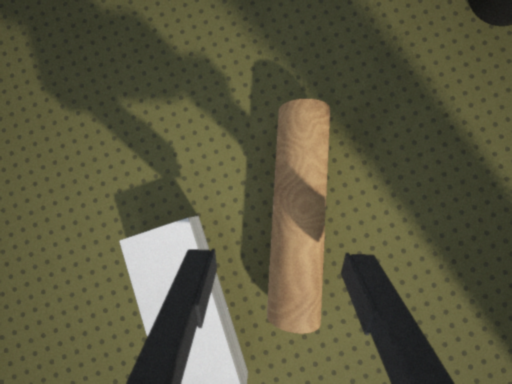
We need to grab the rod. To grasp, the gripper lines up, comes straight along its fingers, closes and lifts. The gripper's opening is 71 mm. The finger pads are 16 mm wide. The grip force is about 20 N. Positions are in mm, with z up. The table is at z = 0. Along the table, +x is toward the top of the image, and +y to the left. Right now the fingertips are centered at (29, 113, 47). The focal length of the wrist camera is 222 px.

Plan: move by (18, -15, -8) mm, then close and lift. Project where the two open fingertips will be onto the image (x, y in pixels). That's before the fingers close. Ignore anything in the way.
(243, 225) and (361, 228)

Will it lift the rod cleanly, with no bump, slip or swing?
No.

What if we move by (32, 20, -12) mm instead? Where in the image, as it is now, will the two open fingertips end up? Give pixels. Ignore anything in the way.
(189, 202) and (303, 205)

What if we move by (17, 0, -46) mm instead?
(228, 223) and (320, 225)
